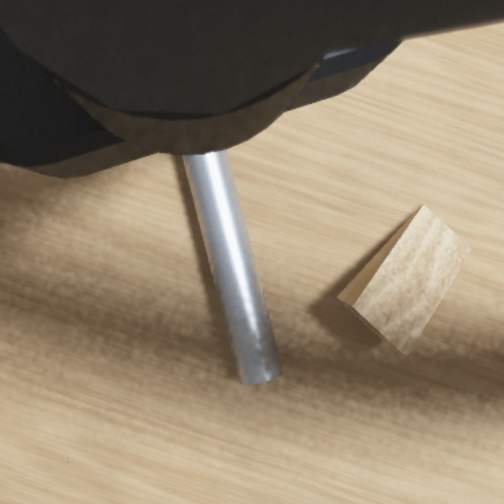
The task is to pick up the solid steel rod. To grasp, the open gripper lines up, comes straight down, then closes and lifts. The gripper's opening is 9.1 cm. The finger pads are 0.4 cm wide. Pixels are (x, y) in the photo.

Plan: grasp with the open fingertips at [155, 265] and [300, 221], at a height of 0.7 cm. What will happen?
It's held firmly, and lifts cleanly.
